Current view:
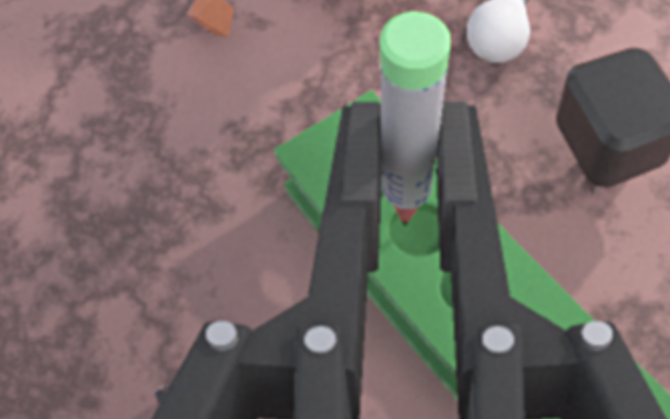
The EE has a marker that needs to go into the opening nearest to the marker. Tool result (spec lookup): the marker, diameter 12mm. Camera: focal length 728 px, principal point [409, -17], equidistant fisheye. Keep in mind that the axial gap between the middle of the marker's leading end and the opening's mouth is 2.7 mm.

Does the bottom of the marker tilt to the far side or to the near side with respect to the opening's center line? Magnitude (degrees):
Far side, 4°
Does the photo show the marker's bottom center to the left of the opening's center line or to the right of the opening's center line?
Left
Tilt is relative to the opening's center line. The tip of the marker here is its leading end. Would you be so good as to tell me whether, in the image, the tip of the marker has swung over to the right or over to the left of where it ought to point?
It has swung 2° over to the left.
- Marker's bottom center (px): [404, 224]
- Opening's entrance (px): [418, 227]
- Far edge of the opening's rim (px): [419, 200]
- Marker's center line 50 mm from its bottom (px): [409, 138]
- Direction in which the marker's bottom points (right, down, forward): [-0.03, 0.65, 0.76]
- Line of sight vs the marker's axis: 22°
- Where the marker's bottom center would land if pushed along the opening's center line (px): [404, 228]
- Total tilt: 4°
